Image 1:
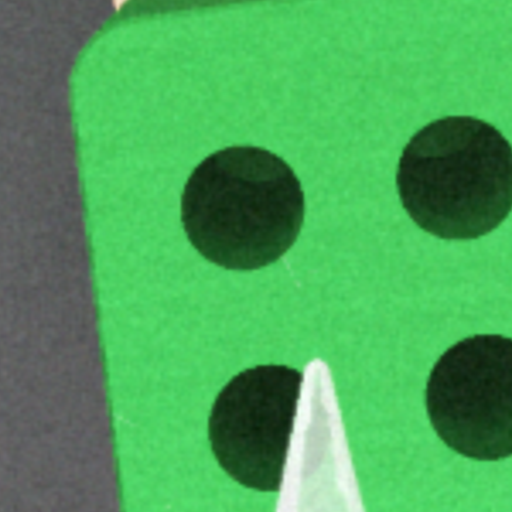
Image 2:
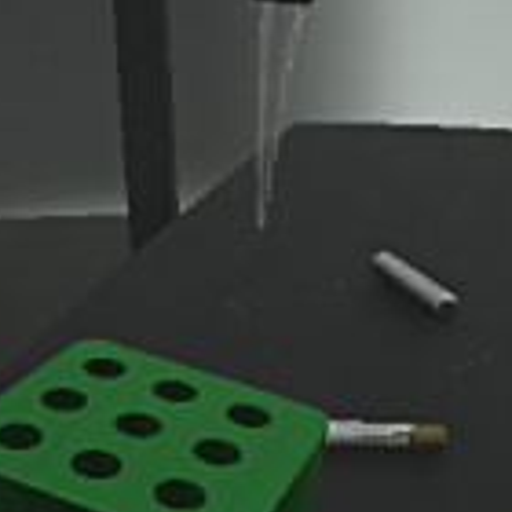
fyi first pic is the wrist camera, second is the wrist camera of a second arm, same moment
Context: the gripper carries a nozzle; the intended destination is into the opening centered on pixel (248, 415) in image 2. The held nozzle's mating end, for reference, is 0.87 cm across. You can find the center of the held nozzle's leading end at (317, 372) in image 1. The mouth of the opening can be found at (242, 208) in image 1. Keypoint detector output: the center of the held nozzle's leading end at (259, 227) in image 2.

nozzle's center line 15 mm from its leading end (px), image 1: (318, 447)
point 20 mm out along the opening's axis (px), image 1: (234, 249)
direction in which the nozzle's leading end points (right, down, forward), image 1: [-0.03, -0.03, 1.00]
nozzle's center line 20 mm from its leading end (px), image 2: (267, 139)
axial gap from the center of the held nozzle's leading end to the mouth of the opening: 0.050 m
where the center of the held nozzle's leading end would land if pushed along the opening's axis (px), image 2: (224, 421)
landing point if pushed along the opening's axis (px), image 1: (318, 239)
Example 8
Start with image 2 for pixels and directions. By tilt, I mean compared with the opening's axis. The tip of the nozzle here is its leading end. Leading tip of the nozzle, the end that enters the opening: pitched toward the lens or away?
Toward the lens
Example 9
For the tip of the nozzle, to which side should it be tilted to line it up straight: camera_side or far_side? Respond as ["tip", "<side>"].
["tip", "far_side"]
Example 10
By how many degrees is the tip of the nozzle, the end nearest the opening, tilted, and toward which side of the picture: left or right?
5° to the right
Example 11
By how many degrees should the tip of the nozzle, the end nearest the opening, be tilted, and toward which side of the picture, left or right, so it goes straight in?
5° to the left
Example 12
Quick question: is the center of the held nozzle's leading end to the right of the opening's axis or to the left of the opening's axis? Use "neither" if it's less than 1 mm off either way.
left
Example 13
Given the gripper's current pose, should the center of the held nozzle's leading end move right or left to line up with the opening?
right
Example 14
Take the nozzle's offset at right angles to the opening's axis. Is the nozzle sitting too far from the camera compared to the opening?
No
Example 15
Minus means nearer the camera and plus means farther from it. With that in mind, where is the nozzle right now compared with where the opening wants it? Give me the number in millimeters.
-5 mm
